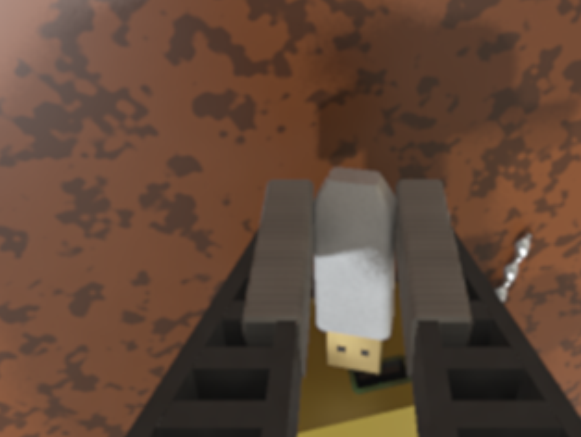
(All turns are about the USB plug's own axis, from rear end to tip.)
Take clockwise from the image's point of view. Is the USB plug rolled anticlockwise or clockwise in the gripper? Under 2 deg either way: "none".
clockwise
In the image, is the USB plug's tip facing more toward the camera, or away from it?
away
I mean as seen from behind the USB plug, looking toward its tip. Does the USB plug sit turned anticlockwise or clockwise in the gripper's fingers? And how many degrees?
clockwise, 11 deg
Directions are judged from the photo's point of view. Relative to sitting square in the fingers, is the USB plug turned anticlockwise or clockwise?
clockwise
